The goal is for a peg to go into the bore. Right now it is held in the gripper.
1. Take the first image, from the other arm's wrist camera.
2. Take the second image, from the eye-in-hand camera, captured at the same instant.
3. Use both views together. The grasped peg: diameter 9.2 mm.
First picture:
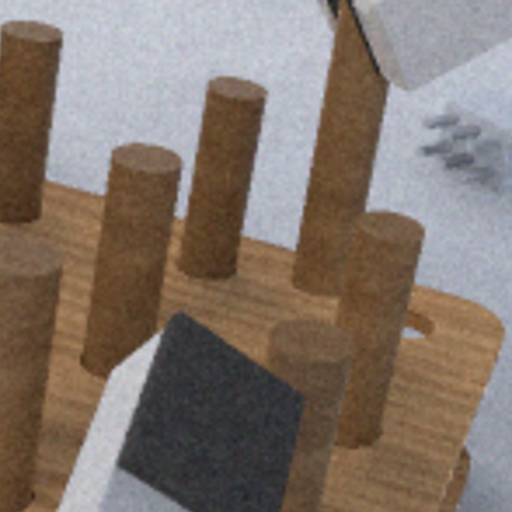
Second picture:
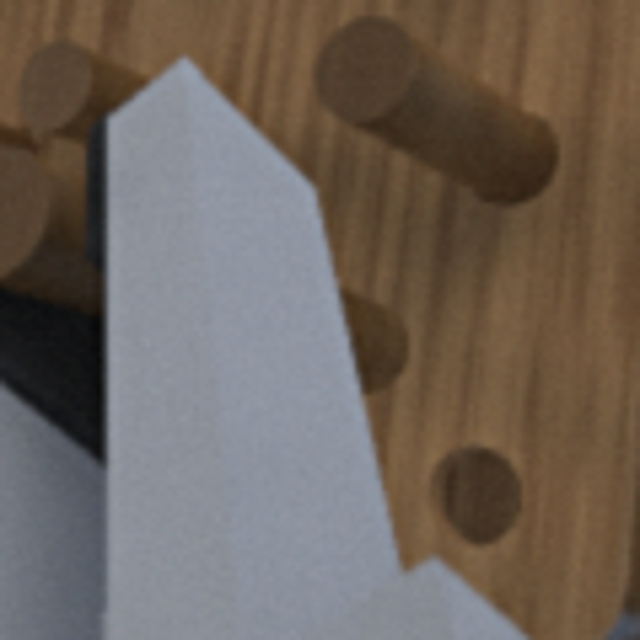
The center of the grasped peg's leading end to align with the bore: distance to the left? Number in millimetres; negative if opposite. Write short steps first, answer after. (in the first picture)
Tip at [320, 284], bore at [405, 322]
Gap along the axis ≈ 7.5 mm
Pushed straight in, it lands at [312, 326]
Its miss has a component of 90.3 px to the left
Scale that way ≈ 6.39 px/mm
Offset = 90.3 / 6.39 = 14.1 mm
Final answer: -14.1

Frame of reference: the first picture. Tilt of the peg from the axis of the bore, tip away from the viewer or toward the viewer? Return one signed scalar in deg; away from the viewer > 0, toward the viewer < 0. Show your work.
Tip at [320, 284]
30 mm back along its center line: [354, 100]
If it were straight, that would be at [357, 103]
The difference has a component of 2.8 px away from the viewer
At about 2.34 px/mm, that's 2.8 / 2.34 = 1.2 mm
Its back end leans asin(1.2 / 30) = 2° that way, so its tip points toward the viewer
Final answer: -2

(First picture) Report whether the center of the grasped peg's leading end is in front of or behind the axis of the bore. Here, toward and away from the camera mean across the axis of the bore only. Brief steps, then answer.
The first picture: tip at [320, 284], bore at [405, 322]
The second picture: tip at [365, 348], bore at [474, 495]
Let g be the gap along the axis, d the offset away from the first picture's camera, and s the offset to the right in the first picture
s ≈ -14.1 mm
In the first picture it looks 3.0 mm out along the axis: 0.88 g + 0.47 d + 0.02 s = 3.0
In the second picture it looks 11.6 mm out along the axis: 0.4 g - 0.9 d - 0.15 s = 11.6
Solving: g = 7.6 mm, d = -7.2 mm
Final answer: in front
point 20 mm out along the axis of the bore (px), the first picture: [430, 211]
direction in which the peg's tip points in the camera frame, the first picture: [-0.22, 0.93, 0.29]
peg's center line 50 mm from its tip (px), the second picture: [56, 234]
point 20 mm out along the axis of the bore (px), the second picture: [378, 482]
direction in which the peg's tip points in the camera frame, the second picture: [0.57, 0.21, 0.79]
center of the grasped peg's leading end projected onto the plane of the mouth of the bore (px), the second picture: [400, 358]
